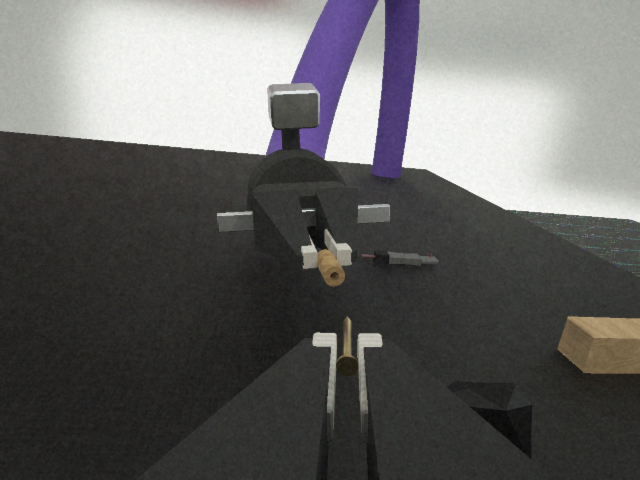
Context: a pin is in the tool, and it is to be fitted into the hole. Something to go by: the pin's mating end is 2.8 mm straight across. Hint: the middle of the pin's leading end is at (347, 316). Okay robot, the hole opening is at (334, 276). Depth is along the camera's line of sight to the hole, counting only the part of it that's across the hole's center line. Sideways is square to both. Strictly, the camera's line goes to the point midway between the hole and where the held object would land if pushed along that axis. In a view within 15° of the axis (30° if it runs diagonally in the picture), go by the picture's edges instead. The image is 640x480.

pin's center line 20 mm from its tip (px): (347, 346)
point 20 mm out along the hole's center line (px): (345, 296)
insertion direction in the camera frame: [-0.18, -0.30, 0.94]
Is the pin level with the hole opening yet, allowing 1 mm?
no
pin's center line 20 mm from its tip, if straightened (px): (363, 348)
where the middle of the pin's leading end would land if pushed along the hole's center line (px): (328, 280)
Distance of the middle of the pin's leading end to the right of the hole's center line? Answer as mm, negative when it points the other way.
-3.0
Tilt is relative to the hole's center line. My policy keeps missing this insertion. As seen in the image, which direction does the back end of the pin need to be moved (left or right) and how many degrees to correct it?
Right, 12 degrees
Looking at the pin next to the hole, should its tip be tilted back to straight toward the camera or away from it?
Its tip should be tilted back toward the camera.
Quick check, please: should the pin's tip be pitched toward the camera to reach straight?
Yes
